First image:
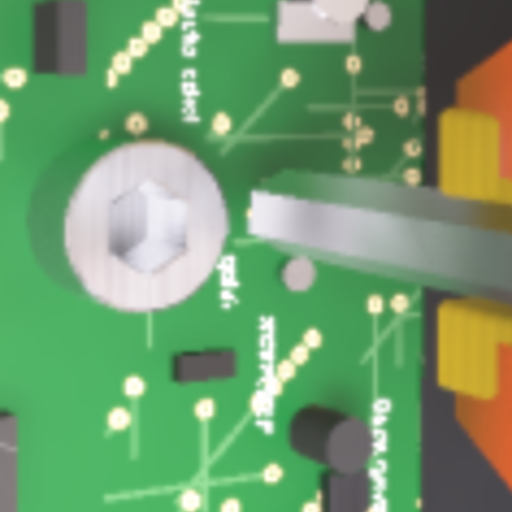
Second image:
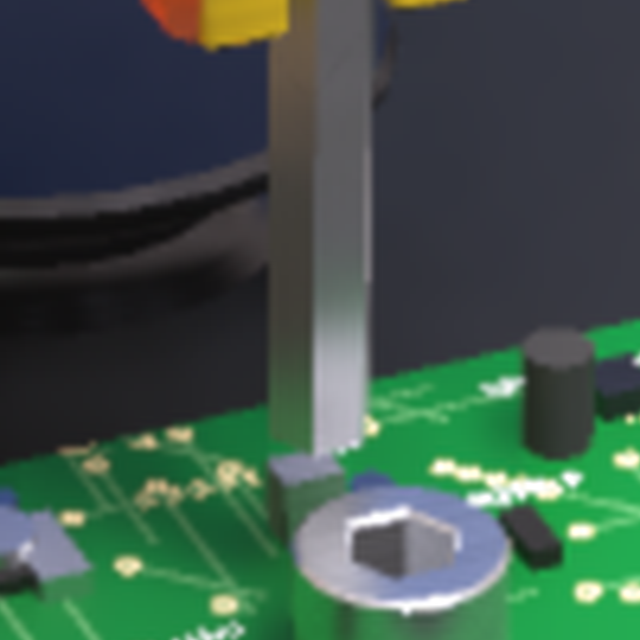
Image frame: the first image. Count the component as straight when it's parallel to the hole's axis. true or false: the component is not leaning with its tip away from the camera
false
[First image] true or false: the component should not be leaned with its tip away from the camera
true
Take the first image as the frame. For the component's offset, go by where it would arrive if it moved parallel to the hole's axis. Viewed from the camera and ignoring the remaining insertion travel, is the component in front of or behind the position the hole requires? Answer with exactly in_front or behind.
behind
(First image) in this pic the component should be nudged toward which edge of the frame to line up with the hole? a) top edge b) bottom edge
b
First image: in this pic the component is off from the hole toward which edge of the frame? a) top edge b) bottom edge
a
